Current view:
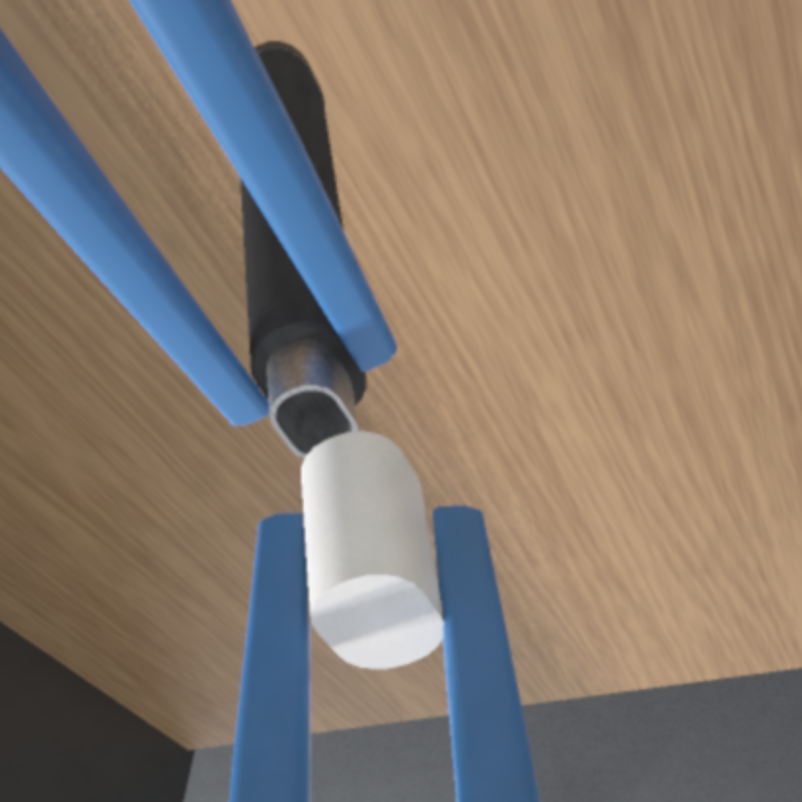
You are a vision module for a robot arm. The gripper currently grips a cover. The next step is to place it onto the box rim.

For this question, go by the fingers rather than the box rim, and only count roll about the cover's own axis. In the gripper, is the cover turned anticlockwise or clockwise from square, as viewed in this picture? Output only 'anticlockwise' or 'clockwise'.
anticlockwise
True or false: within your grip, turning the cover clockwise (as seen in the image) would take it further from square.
False
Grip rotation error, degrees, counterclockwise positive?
+24.5°
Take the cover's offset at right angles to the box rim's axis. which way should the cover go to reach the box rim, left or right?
left
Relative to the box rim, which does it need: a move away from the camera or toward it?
away
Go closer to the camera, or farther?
Farther.
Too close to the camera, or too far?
Too close.
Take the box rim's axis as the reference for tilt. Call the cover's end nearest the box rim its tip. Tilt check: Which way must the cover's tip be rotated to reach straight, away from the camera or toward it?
The tip must be rotated 2.5° toward the camera.
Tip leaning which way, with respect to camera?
Away from the camera.
